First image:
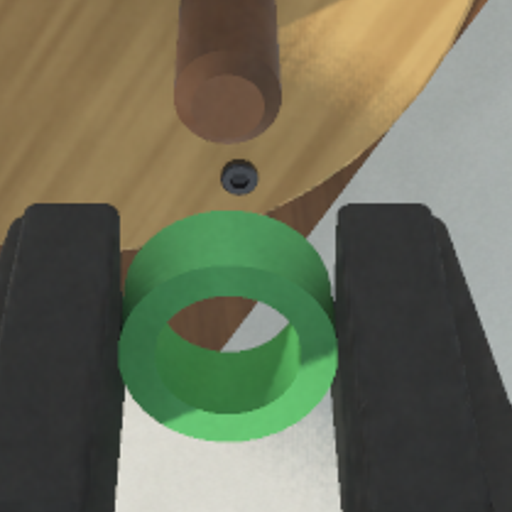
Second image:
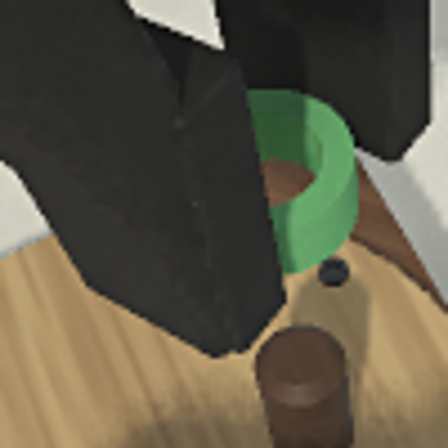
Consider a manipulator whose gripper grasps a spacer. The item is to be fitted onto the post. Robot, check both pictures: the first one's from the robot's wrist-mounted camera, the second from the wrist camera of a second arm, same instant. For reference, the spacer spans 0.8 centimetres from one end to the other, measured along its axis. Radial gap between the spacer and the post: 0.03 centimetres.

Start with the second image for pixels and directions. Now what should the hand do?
It's lined up and straight, so slide it straight on.
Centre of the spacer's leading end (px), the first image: [227, 295]
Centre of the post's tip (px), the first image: [227, 106]
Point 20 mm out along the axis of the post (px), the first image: [227, 212]
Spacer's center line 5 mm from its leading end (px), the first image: [227, 331]
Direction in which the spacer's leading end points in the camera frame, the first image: [0.00, -0.39, 0.92]
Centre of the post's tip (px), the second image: [298, 357]
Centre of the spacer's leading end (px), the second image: [269, 206]
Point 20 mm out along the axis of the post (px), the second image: [282, 272]
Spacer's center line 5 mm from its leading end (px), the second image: [264, 177]
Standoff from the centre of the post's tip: 33.1 mm
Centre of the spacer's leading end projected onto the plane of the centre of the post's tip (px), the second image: [298, 357]
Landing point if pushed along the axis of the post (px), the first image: [227, 107]
